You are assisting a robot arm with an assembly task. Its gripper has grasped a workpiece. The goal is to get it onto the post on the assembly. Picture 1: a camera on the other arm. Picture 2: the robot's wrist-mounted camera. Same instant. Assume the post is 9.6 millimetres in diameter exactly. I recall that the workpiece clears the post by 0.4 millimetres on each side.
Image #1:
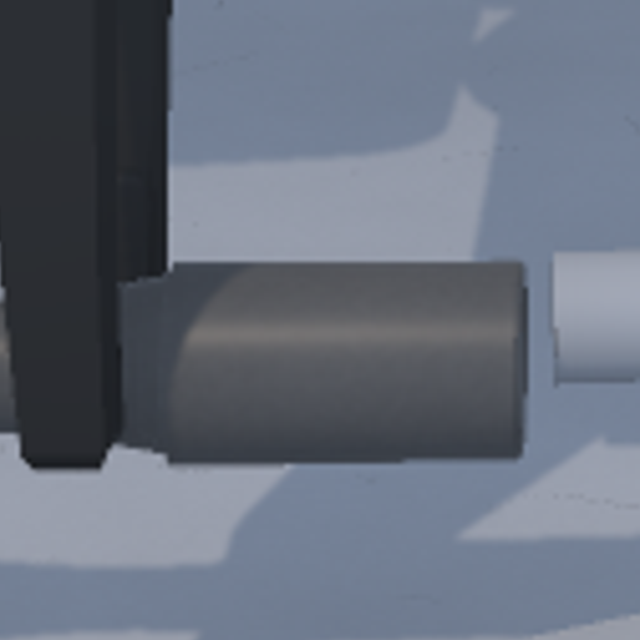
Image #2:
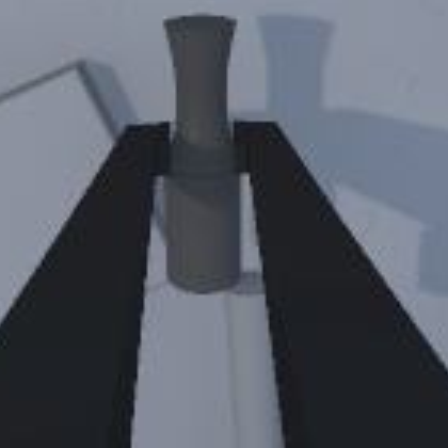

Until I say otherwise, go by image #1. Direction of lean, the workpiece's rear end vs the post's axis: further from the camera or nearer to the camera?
Further
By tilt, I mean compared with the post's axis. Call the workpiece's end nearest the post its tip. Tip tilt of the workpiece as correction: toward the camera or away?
As correction, the tip should be tilted 3° away from the camera.
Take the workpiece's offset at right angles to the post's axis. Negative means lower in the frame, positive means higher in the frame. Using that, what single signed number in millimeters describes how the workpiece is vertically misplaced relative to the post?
-2.9 mm
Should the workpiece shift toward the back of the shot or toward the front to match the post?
Toward the back
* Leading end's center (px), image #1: x=523, y=360
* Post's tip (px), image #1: x=553, y=318
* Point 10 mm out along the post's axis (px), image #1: x=404, y=322
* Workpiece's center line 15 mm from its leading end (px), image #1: x=289, y=363
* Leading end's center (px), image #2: x=204, y=275
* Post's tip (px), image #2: x=249, y=282
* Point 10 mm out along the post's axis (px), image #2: x=245, y=233
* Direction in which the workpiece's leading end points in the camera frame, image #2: [0.01, 0.96, 0.29]
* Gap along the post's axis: 2.1 mm
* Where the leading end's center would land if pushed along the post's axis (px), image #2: x=205, y=286
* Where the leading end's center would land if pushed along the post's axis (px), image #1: x=556, y=359
